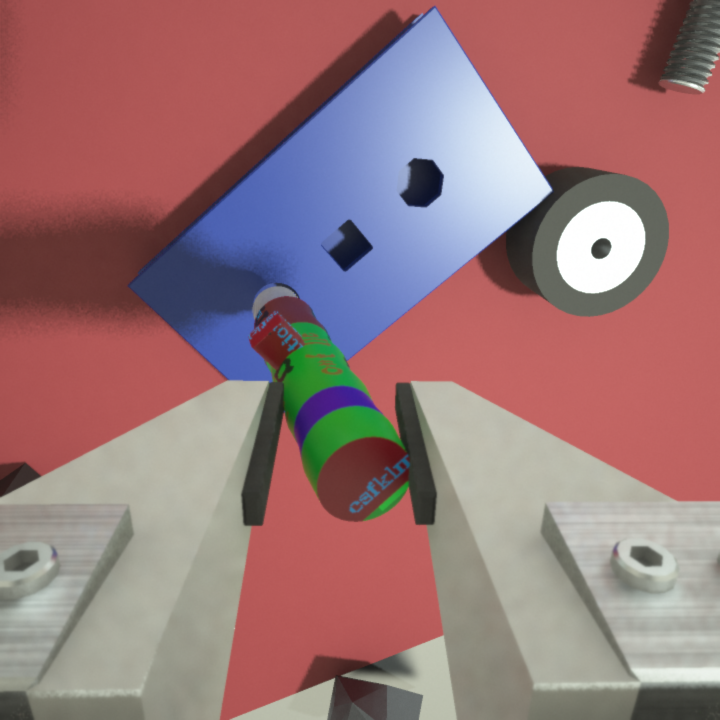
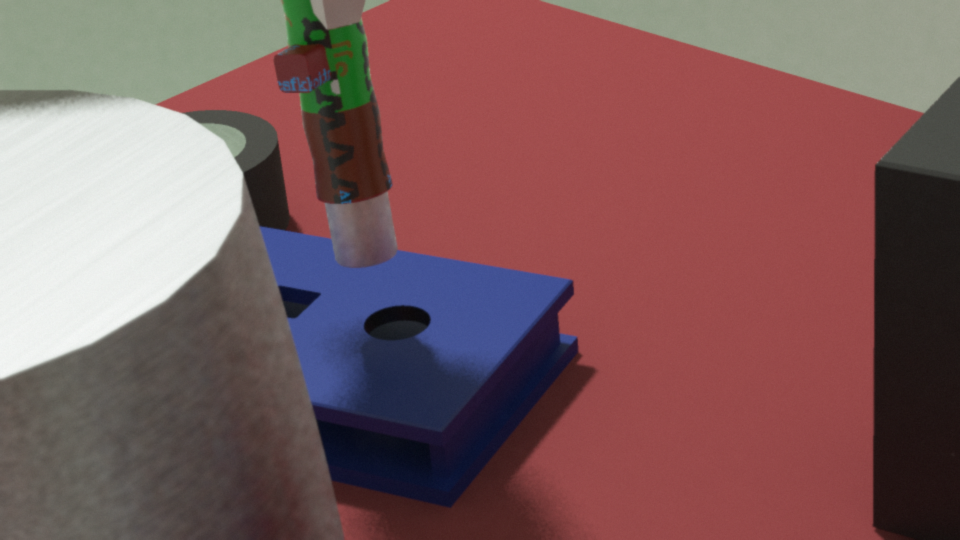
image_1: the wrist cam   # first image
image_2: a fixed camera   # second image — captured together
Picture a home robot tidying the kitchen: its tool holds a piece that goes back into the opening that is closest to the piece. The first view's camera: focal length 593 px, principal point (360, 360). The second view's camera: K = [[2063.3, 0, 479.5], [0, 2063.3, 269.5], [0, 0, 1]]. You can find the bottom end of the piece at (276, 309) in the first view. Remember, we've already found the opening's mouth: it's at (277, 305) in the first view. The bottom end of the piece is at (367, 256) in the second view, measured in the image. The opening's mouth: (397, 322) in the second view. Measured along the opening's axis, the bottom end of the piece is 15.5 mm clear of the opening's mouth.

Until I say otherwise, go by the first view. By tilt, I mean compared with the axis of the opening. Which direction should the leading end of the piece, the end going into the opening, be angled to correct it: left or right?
right

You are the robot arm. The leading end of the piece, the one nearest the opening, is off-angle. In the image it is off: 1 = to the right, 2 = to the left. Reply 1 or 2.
2

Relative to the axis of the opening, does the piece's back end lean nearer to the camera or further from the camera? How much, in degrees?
Nearer, 1°

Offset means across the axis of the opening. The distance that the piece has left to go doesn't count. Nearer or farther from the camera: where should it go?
farther

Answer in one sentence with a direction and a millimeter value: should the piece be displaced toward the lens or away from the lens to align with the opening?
It should be displaced 4.1 mm away from the lens.

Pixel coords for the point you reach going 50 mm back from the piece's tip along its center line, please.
(323, 399)

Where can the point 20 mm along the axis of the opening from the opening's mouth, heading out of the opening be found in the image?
(278, 331)

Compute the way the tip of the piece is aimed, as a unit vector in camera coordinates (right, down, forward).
[-0.28, -0.37, 0.88]

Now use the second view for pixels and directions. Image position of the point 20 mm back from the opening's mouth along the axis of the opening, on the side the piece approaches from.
(385, 228)

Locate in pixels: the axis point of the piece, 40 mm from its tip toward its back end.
(327, 45)

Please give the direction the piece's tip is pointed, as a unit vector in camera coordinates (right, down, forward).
[0.15, 0.92, 0.37]

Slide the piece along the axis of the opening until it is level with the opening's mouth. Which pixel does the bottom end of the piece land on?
(376, 329)

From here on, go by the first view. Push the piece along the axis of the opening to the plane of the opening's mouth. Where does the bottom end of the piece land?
(276, 290)
